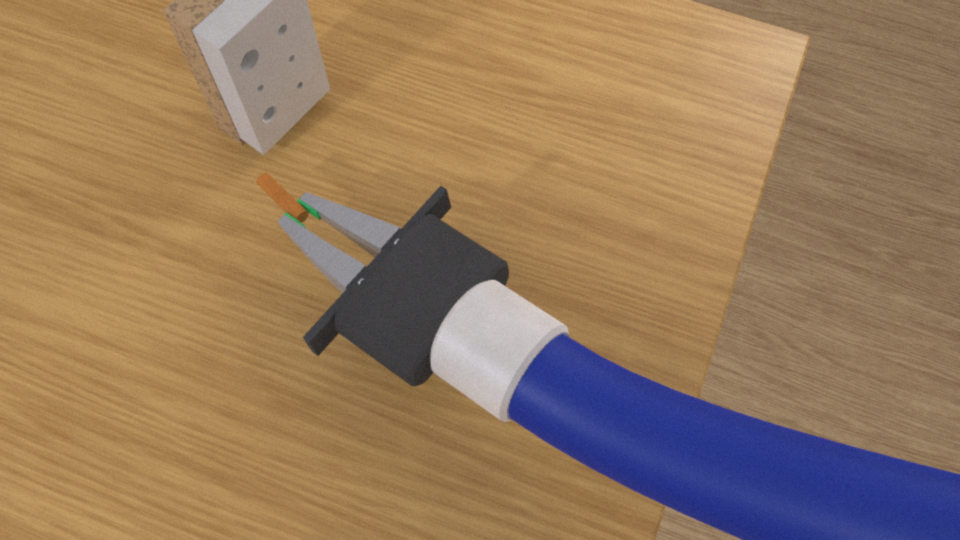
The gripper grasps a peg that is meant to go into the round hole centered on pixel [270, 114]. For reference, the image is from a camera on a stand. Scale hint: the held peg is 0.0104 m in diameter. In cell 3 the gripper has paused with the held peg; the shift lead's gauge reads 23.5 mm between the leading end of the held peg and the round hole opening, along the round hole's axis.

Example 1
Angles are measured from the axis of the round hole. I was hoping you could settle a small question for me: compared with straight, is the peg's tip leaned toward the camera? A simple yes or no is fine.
No
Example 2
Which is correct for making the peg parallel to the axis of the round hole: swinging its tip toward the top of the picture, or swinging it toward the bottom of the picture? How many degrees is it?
Down, 7°
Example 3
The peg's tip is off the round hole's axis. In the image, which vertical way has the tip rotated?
Up
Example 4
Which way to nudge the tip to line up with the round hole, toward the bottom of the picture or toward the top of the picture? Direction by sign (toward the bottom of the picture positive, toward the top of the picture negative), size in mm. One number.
-38
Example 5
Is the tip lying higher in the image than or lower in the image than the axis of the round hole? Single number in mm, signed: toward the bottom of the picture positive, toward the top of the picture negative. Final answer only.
38
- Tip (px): (262, 178)
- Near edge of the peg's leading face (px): (258, 176)
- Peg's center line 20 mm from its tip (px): (280, 196)
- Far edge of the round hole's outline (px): (273, 117)
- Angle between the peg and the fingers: 9°
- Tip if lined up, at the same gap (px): (295, 132)
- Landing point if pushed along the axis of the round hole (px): (237, 160)
